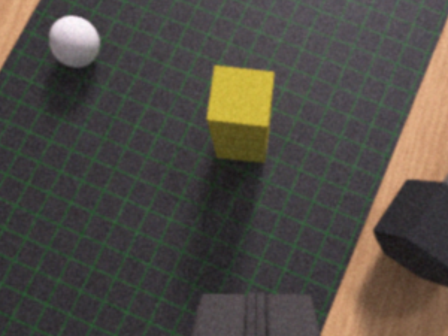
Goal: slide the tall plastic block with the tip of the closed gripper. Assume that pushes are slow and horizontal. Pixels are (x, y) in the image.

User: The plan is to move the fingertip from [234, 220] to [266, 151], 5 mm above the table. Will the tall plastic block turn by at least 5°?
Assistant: Yes.
